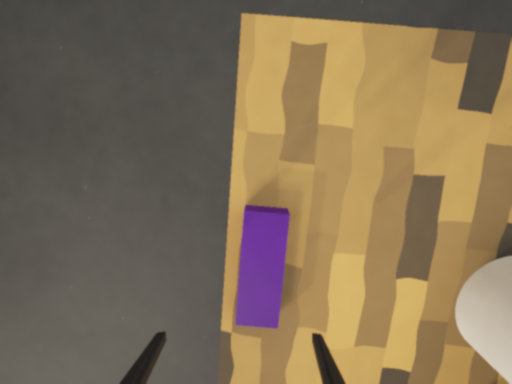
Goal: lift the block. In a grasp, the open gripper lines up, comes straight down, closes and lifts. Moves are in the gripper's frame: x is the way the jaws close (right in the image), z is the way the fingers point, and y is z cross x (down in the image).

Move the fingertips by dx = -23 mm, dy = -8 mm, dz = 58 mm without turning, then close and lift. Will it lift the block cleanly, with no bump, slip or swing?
No.
